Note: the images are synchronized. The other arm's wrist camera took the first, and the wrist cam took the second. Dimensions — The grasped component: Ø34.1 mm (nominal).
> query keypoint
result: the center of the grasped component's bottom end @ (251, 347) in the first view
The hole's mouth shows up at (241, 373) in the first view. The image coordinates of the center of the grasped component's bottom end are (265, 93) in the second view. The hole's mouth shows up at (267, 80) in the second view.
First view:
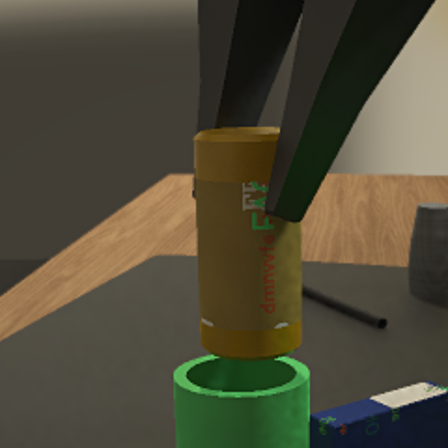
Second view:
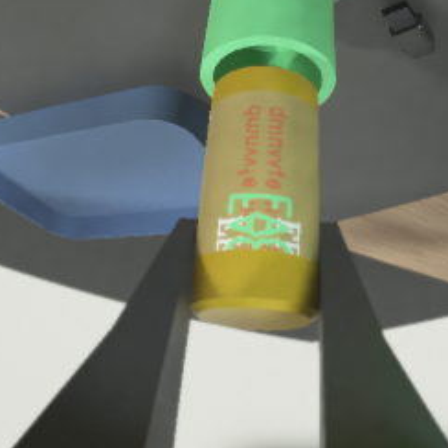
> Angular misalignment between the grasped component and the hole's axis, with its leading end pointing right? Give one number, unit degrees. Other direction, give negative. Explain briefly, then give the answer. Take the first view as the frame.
Leading end at (251, 347)
50 mm back along its center line: (248, 199)
If it were straight, that would be at (248, 199)
The difference has a component of 0.0 px right
At about 3.09 px/mm, that's 0.0 / 3.09 = 0.0 mm
Its tail end leans asin(0.0 / 50) = 0° that way
Answer: 0
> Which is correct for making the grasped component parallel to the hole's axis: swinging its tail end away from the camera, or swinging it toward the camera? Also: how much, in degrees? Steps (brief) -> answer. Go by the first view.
If it were straight, the grasped component would be seen about 72° from end-on
It's seen about 72° from end-on
Its tail end leans 72 - 72 = 0°
Answer: 0°
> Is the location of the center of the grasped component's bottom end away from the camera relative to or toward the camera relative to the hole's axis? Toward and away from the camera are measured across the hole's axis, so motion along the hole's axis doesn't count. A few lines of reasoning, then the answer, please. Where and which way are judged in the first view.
The first view: leading end at (251, 347), hole at (241, 373)
The second view: leading end at (265, 93), hole at (267, 80)
Let g be the gap along the axis, d the offset away from the first view's camera, and s the offset to the right in the first view
s ≈ 3.5 mm
In the first view it looks 8.7 mm out along the axis: 0.94 g + 0.33 d = 8.7
In the second view it looks -0.3 mm across the axis (right is positive): -0.84 d + 0.54 s = -0.3
Solving: g = 8.3 mm, d = 2.6 mm
Answer: away
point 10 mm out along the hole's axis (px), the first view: (240, 344)
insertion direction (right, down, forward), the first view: [0.03, 0.94, 0.34]
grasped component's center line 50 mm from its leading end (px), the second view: (257, 241)
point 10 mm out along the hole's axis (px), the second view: (266, 105)
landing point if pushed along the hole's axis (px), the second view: (267, 72)
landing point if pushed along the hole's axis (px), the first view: (251, 370)
